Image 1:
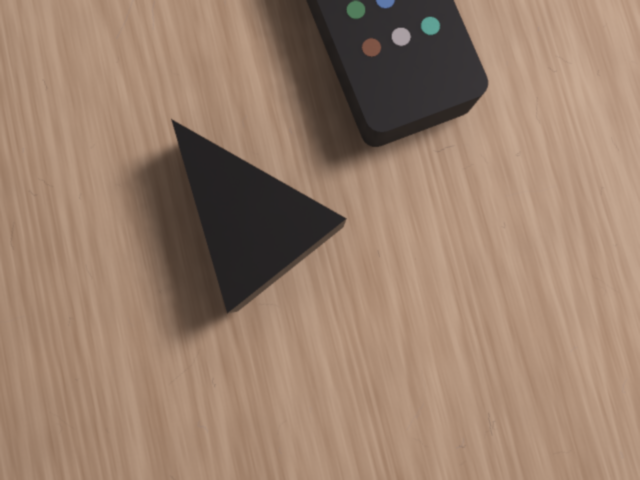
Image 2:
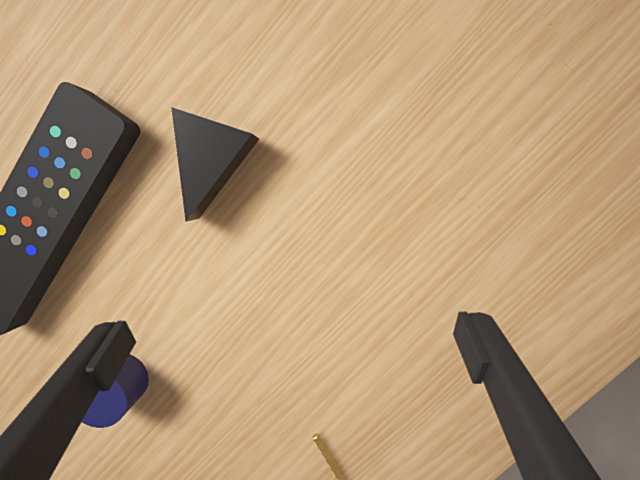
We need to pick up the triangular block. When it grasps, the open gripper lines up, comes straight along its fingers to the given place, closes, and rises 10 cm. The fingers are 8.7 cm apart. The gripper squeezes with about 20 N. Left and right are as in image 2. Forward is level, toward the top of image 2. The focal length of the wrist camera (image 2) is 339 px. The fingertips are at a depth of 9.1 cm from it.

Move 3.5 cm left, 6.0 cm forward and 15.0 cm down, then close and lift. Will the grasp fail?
Yes
